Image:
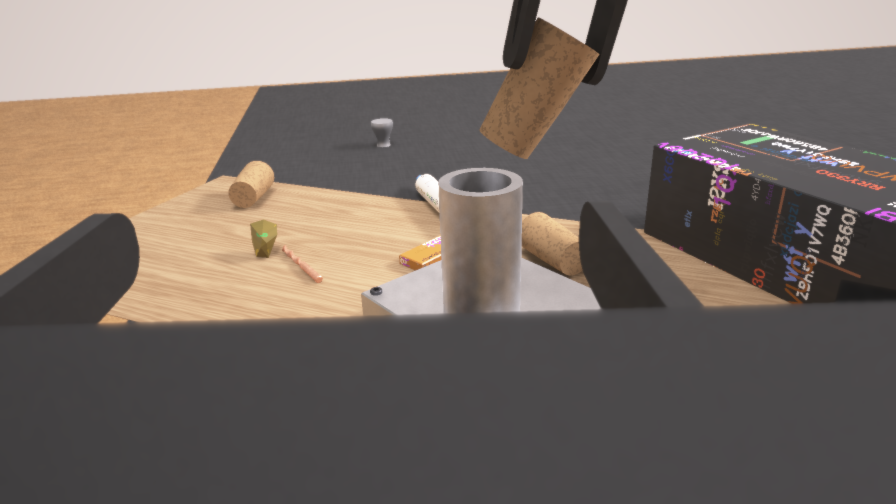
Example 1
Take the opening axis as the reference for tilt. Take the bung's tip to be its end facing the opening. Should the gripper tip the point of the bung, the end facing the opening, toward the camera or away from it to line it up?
Away from it

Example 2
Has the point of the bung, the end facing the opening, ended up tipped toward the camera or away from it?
Toward the camera

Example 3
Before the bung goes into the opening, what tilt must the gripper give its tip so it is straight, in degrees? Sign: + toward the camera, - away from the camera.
-5.7°

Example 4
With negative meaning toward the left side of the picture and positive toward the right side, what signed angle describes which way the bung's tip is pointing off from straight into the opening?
-30.9°

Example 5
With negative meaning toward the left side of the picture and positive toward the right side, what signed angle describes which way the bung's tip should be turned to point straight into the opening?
+30.9°

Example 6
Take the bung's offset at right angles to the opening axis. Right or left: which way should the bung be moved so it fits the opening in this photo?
left

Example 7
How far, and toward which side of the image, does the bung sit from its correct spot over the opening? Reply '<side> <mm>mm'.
right 9mm

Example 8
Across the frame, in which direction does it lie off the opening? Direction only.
right

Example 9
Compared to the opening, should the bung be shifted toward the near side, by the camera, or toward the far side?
Toward the far side, 6 mm.
